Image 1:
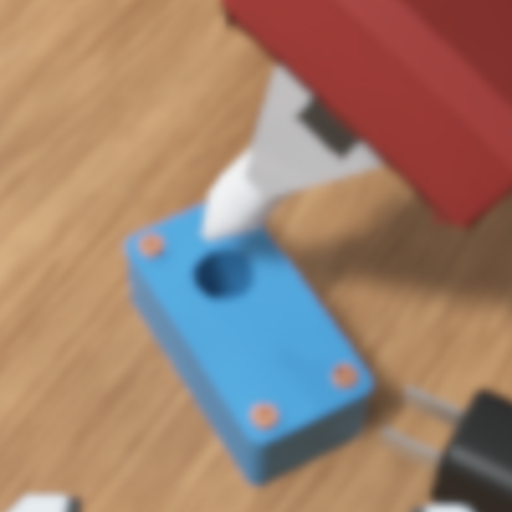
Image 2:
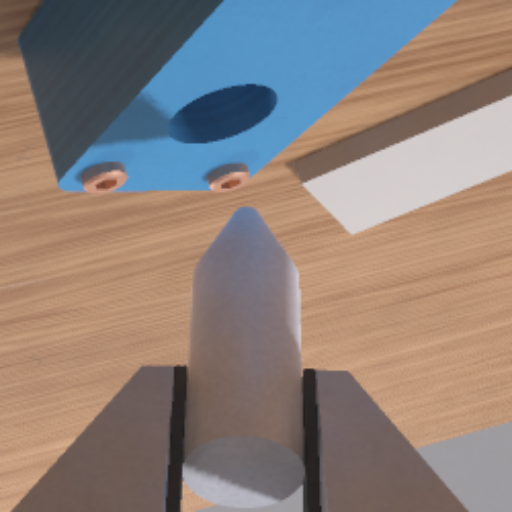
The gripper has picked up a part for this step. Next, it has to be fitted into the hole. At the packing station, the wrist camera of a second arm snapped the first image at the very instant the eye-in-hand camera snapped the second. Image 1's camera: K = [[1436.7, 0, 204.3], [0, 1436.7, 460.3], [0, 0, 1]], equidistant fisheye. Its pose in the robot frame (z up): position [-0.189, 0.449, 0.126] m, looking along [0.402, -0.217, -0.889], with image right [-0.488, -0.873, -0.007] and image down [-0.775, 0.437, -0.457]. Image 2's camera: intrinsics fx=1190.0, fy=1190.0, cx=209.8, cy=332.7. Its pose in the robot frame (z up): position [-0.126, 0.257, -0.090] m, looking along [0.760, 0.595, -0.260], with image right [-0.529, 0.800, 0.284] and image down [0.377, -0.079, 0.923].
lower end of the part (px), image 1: (209, 235)
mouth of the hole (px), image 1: (223, 274)
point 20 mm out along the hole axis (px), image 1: (224, 224)
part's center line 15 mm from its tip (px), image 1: (244, 199)
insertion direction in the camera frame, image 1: [0.01, 0.46, 0.89]
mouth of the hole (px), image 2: (222, 115)
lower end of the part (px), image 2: (246, 215)
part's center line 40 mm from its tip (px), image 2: (243, 466)
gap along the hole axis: 13 mm
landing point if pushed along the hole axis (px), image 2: (218, 130)
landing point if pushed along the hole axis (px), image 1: (209, 266)

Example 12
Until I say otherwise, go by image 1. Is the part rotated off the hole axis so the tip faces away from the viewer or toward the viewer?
toward

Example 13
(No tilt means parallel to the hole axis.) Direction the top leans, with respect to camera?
Away from the camera.

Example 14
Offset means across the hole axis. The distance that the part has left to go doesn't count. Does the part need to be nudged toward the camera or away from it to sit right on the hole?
Toward it

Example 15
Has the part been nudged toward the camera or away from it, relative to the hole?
Away from it

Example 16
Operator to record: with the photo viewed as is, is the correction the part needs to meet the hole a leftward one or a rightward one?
Rightward

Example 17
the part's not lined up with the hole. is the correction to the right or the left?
to the right

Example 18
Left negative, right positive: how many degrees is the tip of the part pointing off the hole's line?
-32°
